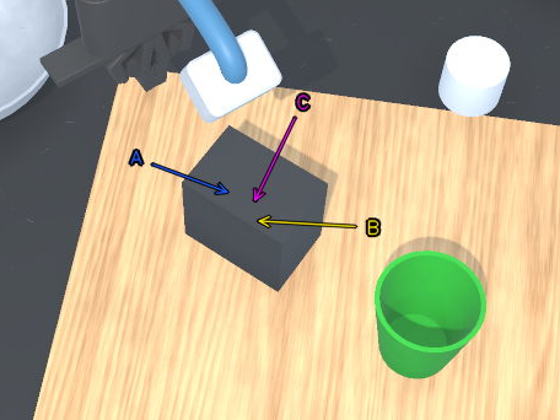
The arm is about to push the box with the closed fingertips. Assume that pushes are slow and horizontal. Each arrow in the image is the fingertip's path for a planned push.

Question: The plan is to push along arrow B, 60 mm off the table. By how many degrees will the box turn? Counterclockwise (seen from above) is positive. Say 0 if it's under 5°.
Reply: -23
